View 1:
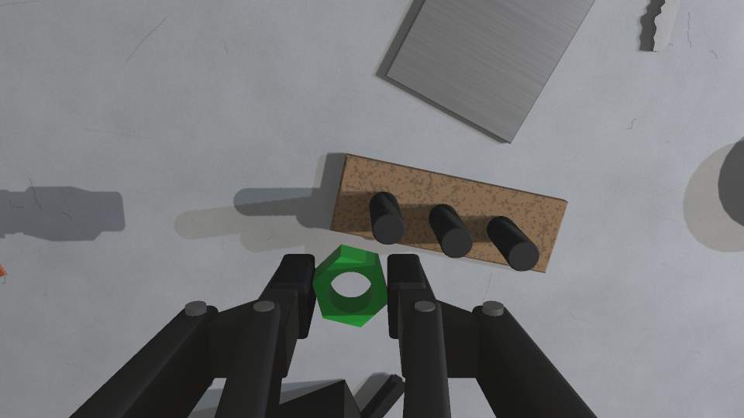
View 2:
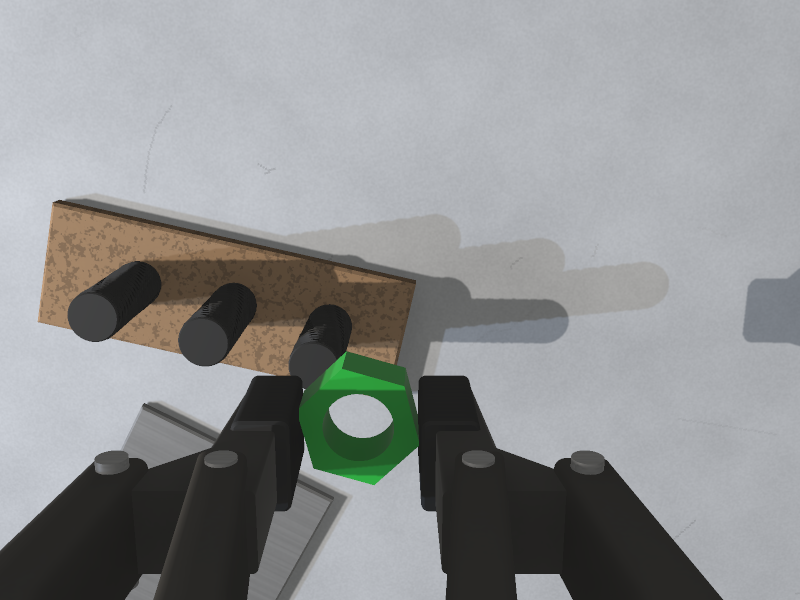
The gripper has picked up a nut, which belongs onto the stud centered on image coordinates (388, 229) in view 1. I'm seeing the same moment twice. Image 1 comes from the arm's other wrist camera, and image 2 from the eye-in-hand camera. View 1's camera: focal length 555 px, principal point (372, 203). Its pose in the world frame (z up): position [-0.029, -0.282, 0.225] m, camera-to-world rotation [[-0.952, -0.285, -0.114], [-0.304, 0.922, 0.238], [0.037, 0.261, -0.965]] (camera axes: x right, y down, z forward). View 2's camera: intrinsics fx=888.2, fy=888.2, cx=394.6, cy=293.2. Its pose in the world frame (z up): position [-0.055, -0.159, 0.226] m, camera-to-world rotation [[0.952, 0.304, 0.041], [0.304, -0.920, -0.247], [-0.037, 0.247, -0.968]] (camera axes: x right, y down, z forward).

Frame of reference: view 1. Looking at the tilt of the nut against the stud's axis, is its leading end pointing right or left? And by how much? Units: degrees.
0.3° right
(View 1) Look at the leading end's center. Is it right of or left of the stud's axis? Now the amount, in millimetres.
13.6 mm left
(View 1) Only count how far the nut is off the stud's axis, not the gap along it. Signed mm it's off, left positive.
13.6 mm
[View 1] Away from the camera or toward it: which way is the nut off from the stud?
away
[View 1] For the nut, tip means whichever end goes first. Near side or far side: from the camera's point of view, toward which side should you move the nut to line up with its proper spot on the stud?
Near side
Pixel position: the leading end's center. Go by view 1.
(351, 278)
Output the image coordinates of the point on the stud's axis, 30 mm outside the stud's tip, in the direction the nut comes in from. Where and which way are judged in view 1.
(395, 260)
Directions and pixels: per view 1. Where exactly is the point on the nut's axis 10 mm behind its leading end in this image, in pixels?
(350, 292)
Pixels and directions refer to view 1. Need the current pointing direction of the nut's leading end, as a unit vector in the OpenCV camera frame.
[-0.03, -0.27, 0.96]
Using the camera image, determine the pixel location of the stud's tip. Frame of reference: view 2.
(313, 367)
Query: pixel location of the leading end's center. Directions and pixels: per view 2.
(362, 406)
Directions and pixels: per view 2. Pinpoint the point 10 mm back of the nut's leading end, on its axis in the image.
(358, 427)
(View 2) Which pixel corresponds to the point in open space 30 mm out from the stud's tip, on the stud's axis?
(293, 418)
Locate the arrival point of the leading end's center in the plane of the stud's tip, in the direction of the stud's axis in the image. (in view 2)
(373, 350)
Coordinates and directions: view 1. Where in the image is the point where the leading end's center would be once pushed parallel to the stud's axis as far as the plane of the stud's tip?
(351, 241)
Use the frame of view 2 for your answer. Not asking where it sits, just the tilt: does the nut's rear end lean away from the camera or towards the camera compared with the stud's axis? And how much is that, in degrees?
0.4° towards
